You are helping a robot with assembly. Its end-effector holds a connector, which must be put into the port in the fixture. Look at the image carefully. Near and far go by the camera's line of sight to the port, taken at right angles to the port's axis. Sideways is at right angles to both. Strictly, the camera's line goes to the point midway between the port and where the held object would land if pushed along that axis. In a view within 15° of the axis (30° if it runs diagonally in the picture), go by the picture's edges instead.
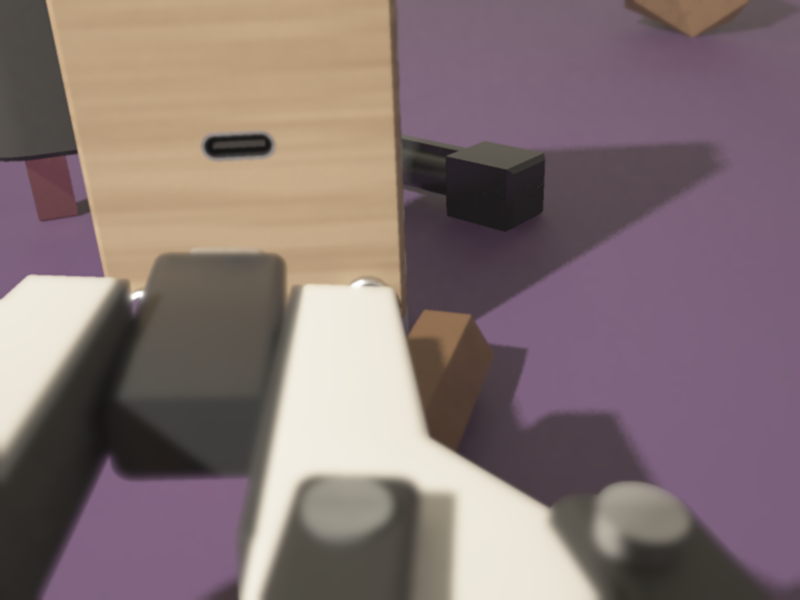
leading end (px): [227, 257]
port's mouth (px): [238, 146]
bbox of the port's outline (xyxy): [204, 133, 272, 158]
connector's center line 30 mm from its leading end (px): [197, 416]
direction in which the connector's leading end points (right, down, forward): [-0.10, -0.45, 0.88]
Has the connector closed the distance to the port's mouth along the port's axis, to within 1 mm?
no
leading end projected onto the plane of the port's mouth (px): [250, 188]
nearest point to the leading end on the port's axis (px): [212, 207]
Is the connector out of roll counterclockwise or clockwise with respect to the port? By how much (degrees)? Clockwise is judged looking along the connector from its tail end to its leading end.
clockwise, 4.7 degrees
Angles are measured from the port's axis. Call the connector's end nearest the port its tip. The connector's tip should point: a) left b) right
b
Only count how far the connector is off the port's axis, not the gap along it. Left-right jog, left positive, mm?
3.3 mm
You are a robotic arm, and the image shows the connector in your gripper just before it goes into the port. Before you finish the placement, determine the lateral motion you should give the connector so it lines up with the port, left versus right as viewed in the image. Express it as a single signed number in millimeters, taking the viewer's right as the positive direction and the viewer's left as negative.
-3.3 mm
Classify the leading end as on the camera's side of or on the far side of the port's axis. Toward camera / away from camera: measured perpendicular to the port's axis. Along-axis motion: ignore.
far side
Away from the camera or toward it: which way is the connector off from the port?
away
